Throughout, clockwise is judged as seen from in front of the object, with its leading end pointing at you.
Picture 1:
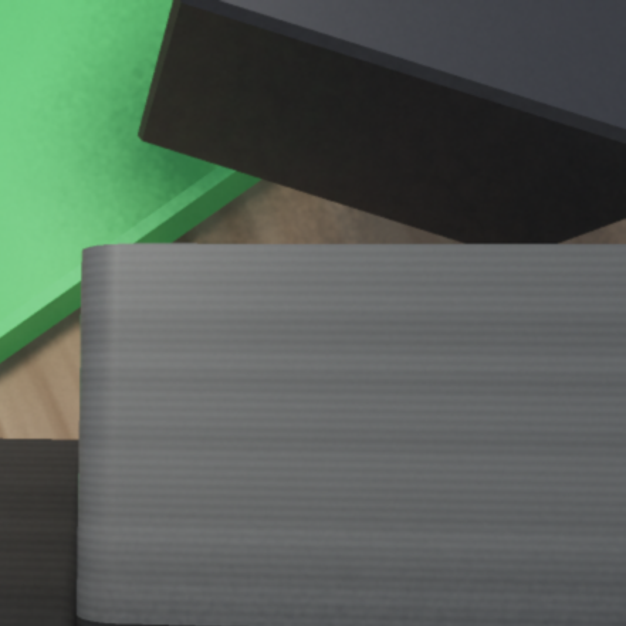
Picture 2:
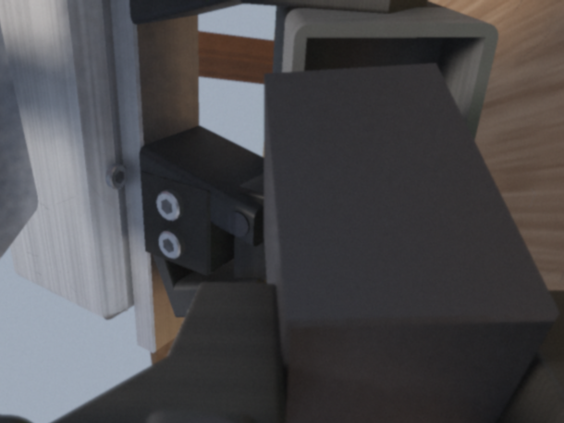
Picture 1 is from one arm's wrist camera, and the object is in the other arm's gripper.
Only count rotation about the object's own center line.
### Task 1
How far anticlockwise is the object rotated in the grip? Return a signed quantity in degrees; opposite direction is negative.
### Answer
-3
